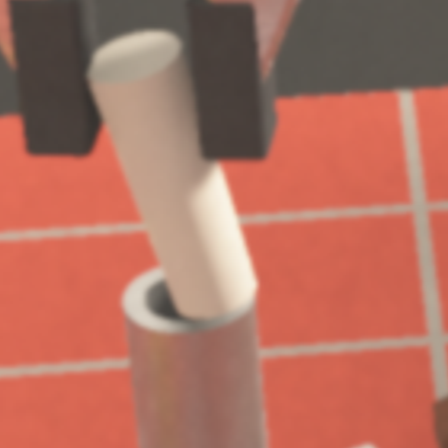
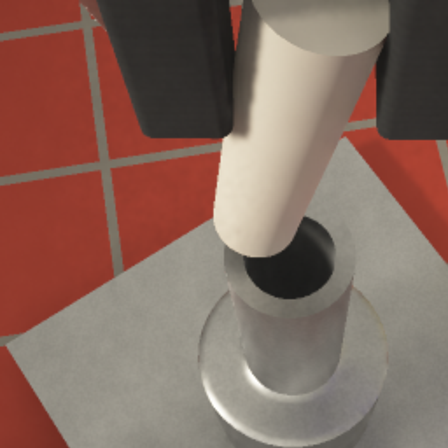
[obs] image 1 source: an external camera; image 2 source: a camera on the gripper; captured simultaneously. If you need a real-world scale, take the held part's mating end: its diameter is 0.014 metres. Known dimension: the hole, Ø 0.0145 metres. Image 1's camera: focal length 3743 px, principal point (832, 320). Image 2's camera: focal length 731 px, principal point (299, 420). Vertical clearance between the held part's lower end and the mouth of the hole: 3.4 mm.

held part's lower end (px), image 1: (216, 294)
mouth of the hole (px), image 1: (189, 296)
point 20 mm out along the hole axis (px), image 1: (178, 189)
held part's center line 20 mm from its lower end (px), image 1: (179, 189)
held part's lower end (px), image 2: (255, 219)
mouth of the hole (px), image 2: (289, 255)
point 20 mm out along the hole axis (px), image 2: (287, 186)
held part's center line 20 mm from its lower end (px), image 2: (278, 139)
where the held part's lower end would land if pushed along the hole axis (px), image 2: (256, 229)
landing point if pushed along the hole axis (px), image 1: (217, 312)
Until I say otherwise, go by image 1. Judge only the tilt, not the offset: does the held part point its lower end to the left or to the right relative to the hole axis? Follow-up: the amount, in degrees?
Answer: 12.0° right
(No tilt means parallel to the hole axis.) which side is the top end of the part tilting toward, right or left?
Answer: left
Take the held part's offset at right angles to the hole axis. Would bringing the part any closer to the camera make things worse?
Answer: Yes
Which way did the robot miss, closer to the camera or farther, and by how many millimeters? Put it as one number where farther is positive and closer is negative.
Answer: -5.4 mm
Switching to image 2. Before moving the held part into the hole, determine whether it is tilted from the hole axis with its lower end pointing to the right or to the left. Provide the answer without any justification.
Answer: left
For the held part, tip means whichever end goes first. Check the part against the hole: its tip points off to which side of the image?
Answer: Left
